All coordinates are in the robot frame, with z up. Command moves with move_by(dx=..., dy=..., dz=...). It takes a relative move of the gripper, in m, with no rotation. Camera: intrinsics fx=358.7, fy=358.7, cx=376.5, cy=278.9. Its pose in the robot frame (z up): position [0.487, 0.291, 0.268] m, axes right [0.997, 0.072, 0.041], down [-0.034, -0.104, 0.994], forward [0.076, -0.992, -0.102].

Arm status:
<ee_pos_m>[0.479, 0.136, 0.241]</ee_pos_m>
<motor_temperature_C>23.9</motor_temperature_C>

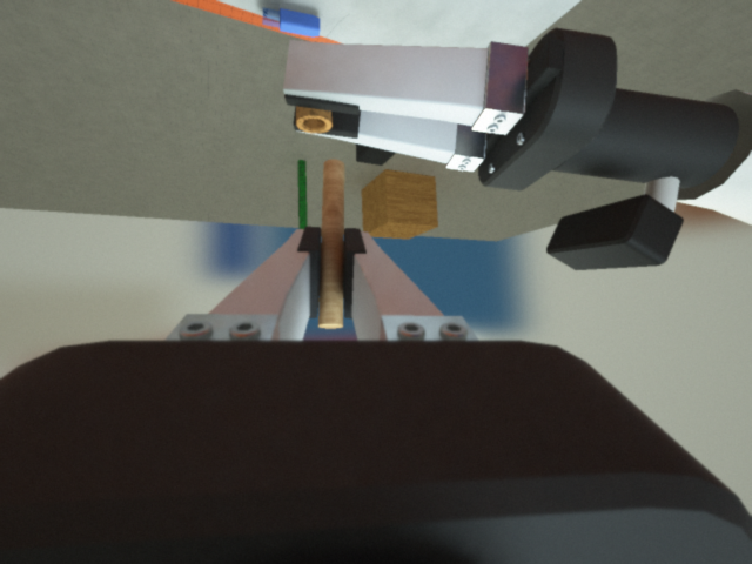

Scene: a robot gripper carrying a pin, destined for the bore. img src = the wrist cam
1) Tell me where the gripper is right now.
[0.479, 0.136, 0.241]

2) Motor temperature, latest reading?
23.9 C

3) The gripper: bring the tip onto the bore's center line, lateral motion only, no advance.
move_by(dx=-0.009, dy=-0.006, dz=0.000)
